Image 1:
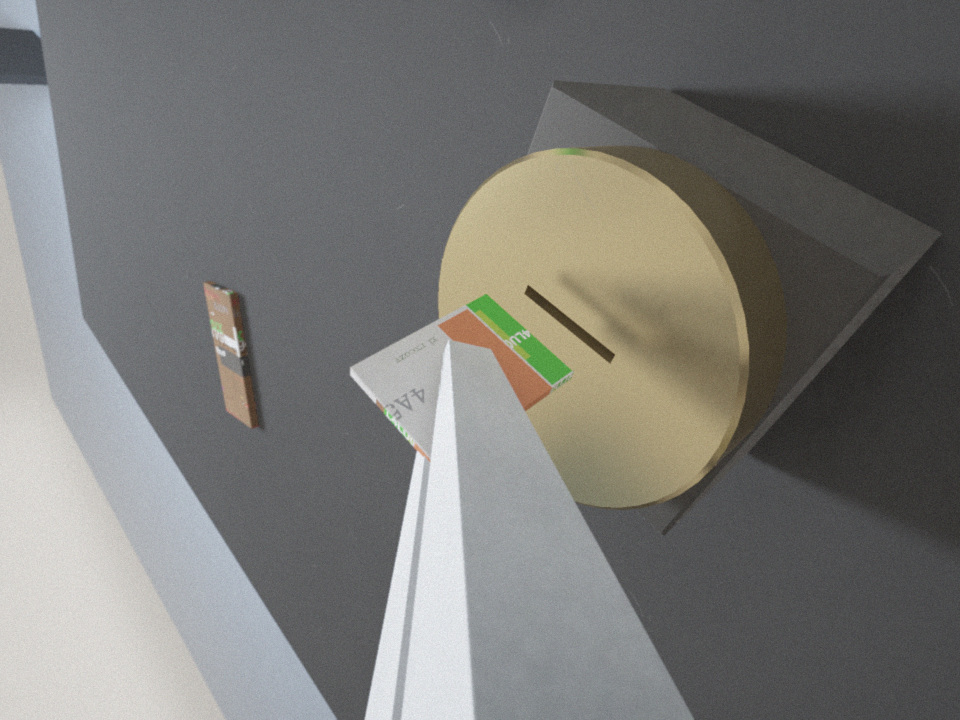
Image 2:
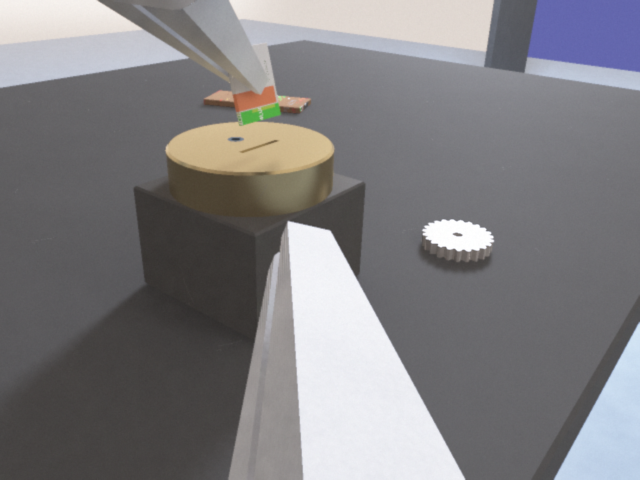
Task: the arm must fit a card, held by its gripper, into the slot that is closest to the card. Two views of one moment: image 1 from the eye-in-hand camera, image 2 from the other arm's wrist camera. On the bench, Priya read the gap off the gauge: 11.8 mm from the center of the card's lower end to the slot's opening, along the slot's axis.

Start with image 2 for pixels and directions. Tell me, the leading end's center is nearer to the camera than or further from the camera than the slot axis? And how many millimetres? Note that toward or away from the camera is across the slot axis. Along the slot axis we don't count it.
0.6 mm further

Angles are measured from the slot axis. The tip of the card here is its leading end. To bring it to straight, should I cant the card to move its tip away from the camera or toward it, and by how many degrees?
Tip away from the camera, 10°

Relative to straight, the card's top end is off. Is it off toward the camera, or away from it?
away

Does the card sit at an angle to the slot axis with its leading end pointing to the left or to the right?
Right

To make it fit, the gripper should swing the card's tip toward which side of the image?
Left

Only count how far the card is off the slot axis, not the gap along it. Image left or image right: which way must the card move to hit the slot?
Image left

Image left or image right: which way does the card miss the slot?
Image right
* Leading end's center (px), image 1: (527, 334)
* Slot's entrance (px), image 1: (567, 322)
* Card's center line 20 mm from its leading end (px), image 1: (447, 384)
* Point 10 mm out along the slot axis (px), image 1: (536, 334)
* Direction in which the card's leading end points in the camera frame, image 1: [0.74, -0.45, 0.50]
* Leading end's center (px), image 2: (260, 120)
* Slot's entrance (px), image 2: (259, 146)
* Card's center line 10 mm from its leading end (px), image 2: (256, 97)
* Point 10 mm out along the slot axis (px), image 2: (259, 124)
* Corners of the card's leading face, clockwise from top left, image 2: (239, 126), (277, 115), (280, 114), (242, 125)
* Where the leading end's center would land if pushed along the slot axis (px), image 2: (261, 145)
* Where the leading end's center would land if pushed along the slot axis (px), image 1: (564, 320)

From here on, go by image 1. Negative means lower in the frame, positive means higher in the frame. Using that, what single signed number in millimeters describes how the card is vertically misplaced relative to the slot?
+0.7 mm
